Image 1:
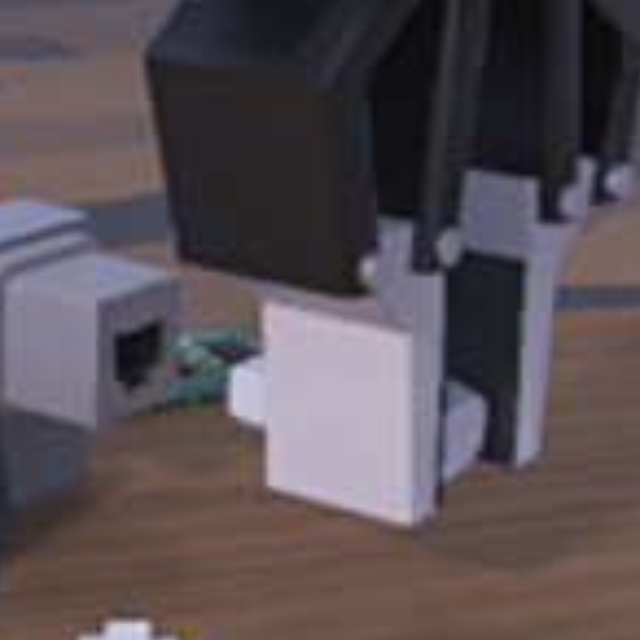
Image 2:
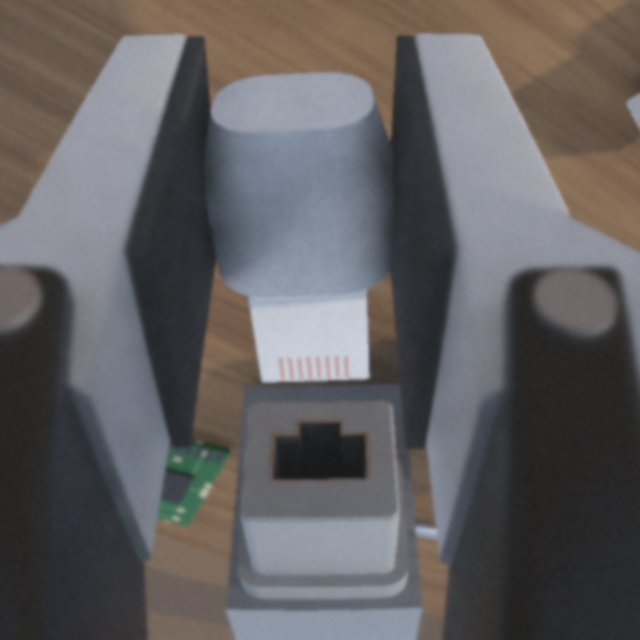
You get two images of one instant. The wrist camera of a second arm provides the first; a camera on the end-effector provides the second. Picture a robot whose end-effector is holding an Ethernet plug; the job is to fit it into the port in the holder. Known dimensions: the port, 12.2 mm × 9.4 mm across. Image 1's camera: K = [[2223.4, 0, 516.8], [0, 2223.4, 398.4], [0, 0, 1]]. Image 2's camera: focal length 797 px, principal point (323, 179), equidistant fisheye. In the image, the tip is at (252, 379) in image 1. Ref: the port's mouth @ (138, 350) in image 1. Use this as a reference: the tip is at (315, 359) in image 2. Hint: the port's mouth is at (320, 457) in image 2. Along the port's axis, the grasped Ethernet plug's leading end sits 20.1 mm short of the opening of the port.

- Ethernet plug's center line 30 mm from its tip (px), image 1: (440, 433)
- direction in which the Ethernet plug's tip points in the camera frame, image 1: [-0.89, -0.24, 0.40]
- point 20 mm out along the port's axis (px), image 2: (314, 358)
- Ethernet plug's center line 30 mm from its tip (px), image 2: (294, 128)
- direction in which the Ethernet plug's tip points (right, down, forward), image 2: [0.06, 0.82, 0.56]
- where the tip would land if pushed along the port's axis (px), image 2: (320, 458)
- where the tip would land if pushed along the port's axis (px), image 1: (137, 349)

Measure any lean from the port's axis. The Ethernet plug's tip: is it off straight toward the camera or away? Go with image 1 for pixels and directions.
Toward, by 2°.

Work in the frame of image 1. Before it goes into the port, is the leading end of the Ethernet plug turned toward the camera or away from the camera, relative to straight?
toward

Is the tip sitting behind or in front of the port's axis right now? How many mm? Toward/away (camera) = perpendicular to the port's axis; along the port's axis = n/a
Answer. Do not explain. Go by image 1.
in front, 0.2 mm

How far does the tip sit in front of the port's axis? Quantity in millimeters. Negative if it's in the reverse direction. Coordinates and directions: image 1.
0.2

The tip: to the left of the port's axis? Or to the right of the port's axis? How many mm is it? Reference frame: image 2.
right, 0.1 mm
